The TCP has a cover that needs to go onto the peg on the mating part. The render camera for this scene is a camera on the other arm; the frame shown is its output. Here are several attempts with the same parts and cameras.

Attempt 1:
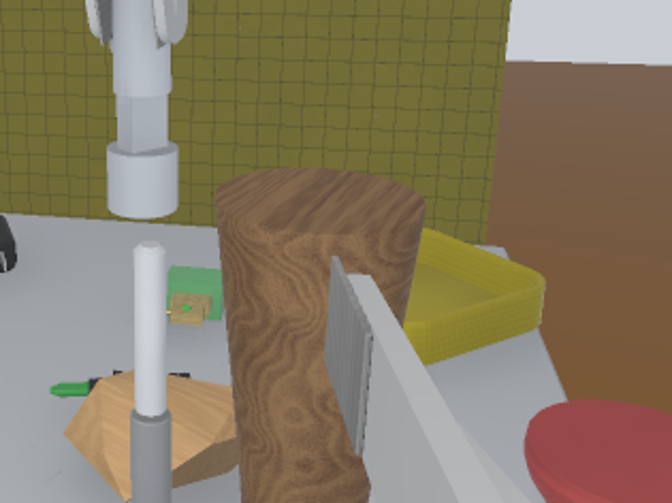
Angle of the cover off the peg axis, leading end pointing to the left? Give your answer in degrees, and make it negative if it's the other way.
0.0
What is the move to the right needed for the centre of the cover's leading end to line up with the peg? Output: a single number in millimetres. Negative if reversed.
2.3
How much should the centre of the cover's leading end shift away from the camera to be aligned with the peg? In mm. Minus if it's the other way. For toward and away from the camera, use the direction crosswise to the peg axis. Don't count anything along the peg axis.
3.7
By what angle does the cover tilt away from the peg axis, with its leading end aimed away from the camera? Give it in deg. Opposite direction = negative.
0.0
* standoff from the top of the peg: 13.3 mm

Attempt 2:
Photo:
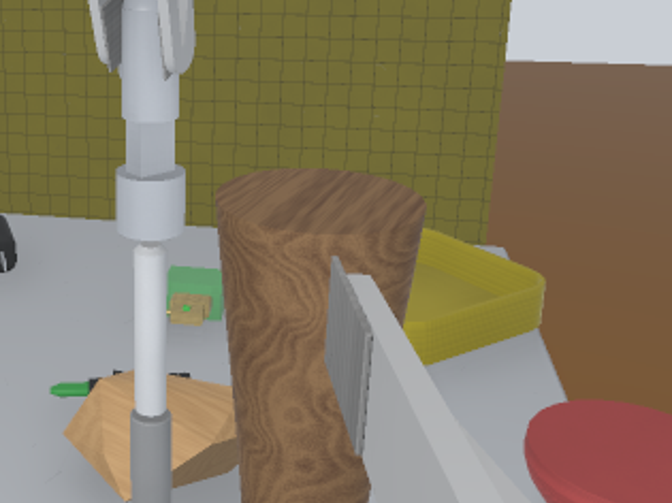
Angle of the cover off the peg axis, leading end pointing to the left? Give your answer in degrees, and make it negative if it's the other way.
0.0
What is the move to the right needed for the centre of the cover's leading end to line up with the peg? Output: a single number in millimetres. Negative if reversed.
-0.1
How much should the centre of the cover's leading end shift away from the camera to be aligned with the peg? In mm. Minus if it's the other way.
-0.2
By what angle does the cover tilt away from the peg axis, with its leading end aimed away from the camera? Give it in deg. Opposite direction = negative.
0.0
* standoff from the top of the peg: 4.8 mm

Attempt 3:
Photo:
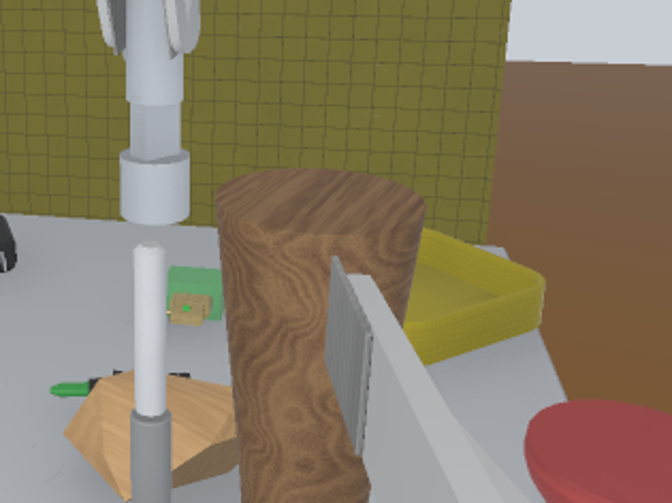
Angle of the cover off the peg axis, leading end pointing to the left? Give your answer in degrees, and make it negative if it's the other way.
0.0
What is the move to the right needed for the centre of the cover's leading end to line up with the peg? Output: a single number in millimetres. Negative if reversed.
-1.4
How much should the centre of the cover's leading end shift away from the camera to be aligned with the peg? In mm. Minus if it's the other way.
1.0
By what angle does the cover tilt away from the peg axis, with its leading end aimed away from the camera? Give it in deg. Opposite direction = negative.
0.0
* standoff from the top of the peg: 10.2 mm

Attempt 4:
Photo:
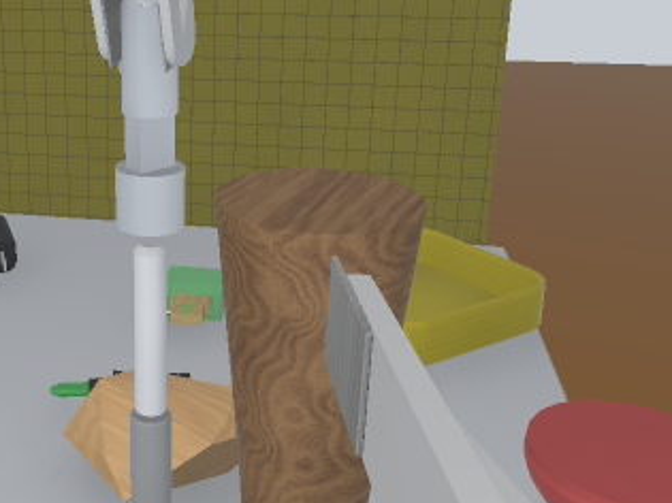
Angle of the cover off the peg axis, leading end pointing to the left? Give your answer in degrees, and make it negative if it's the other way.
0.0
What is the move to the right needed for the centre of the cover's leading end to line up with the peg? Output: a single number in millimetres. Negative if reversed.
0.0
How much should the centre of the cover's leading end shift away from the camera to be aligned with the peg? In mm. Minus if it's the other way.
0.0
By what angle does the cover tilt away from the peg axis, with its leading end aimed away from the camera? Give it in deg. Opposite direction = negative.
0.0
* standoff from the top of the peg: 6.2 mm

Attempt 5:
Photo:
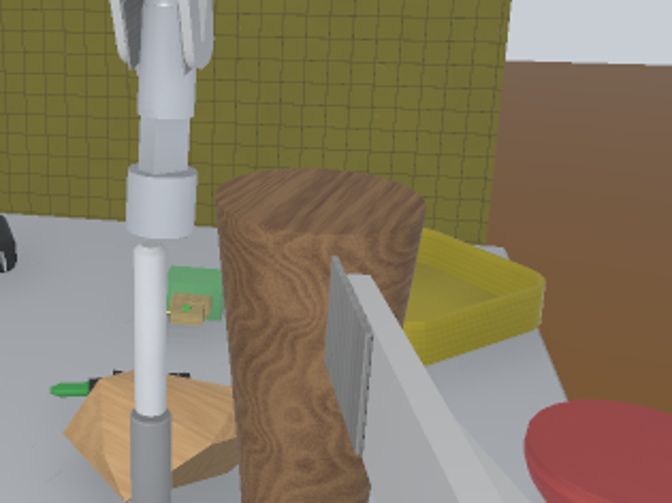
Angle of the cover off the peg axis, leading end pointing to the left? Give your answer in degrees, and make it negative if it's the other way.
2.8
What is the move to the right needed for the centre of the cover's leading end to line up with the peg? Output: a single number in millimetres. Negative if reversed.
-2.8
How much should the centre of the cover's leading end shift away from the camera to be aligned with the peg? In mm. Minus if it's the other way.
1.2
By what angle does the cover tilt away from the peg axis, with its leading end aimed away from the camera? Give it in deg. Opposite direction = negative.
-3.5
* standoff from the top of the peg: 5.2 mm

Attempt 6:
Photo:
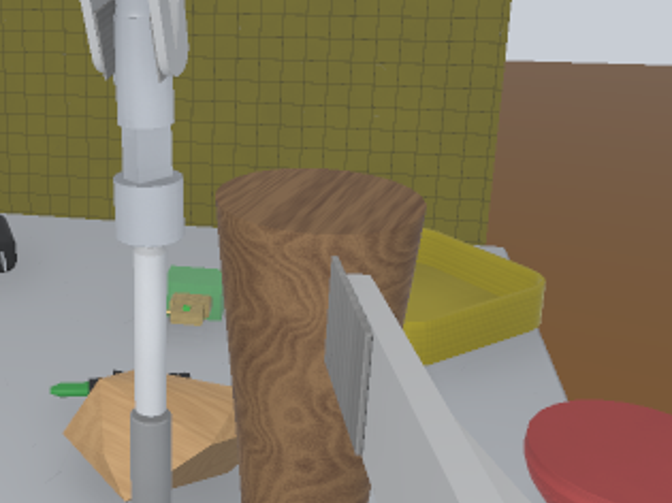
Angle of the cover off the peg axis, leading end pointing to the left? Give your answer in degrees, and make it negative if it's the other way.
-1.9
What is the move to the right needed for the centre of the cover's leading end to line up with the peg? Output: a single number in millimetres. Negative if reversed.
0.0
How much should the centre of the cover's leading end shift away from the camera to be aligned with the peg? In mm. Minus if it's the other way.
0.0
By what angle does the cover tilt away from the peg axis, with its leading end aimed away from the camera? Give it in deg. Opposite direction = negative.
-0.9
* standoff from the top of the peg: 2.8 mm
